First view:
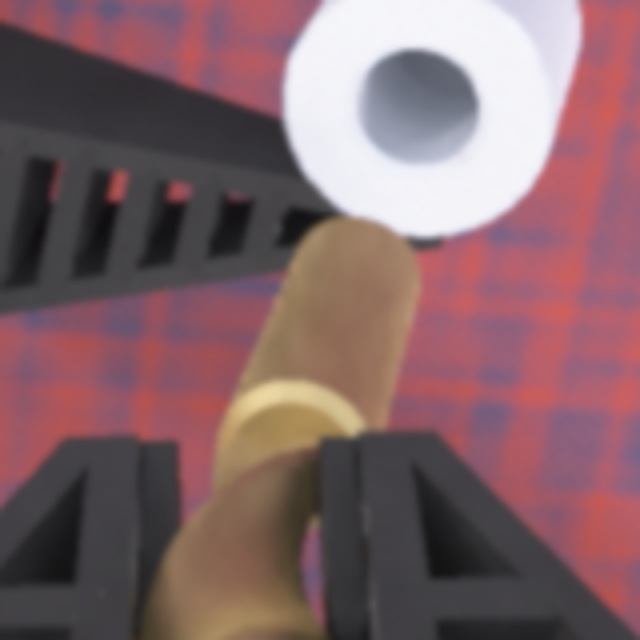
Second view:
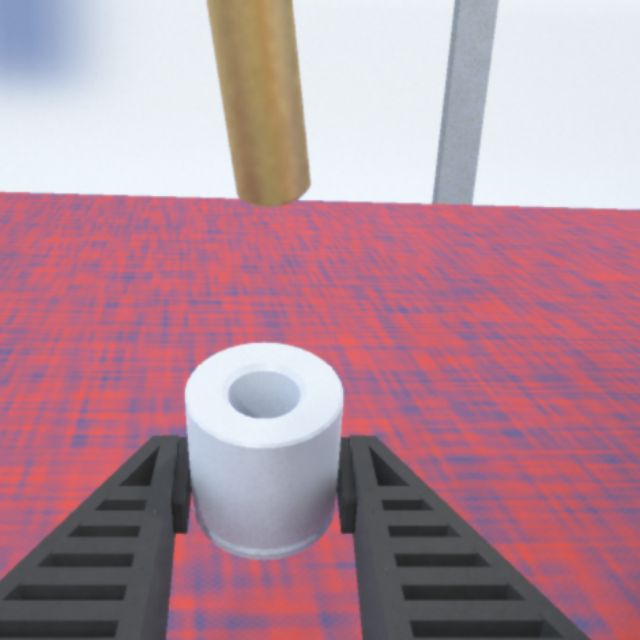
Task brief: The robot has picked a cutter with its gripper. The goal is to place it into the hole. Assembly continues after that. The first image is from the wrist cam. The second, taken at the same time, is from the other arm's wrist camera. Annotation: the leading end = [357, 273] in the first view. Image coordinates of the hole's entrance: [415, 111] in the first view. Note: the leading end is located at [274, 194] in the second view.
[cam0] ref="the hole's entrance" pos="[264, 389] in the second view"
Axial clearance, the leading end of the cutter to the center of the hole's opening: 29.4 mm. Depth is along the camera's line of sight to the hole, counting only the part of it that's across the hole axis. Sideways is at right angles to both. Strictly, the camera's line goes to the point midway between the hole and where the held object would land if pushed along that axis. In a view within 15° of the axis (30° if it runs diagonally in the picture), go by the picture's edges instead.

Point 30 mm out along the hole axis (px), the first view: [348, 257]
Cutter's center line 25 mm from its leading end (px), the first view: [314, 399]
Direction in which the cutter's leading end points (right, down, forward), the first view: [0.17, -0.24, 0.96]
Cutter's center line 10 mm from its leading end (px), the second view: [263, 111]
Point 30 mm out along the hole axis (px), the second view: [264, 193]
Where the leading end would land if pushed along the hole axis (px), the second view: [272, 385]
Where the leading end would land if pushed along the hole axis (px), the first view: [422, 127]

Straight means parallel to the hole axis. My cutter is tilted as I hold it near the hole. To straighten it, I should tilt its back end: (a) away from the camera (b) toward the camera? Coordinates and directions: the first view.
a

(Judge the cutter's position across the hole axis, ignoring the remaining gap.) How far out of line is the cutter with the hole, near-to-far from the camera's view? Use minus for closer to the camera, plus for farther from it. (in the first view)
+1.1 mm

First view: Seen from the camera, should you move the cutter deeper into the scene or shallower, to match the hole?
Shallower

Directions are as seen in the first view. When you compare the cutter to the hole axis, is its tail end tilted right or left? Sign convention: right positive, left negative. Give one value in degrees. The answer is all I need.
1

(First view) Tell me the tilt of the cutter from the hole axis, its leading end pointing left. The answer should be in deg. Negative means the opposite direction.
1

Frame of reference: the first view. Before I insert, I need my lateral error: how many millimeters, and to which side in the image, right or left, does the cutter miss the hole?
1.0 mm, right

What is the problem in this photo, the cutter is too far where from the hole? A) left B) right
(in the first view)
B

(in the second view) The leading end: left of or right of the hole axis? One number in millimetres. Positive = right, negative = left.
1.2

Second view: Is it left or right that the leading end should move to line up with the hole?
Left
